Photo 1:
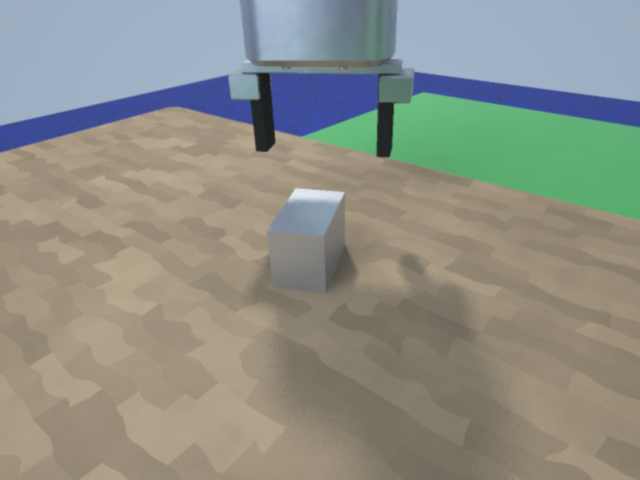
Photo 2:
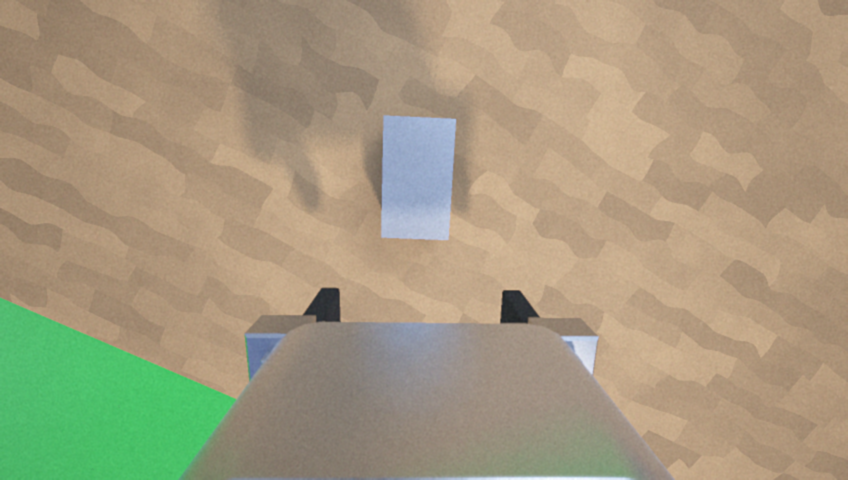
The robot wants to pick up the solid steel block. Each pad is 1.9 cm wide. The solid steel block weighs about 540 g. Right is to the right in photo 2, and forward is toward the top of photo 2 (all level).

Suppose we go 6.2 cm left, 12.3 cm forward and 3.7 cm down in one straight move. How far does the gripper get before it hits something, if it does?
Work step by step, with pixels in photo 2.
Path of the gripper's tip: (421, 308) to (288, 34)
Height above the table: 5.5 cm to 1.8 cm
After 6.5 cm, a finger hits the solid steel block at (439, 202).
Answer: About 6.5 cm
